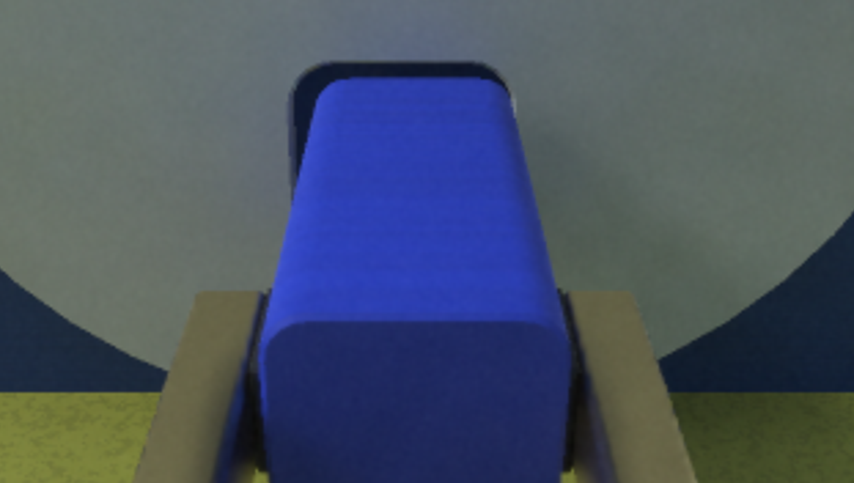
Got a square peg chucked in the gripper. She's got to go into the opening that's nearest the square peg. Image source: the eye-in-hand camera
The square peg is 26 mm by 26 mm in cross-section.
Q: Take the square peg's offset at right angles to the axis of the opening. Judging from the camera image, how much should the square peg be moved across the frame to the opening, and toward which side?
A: 1.7 mm toward the left
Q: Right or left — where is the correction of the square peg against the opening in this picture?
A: Left
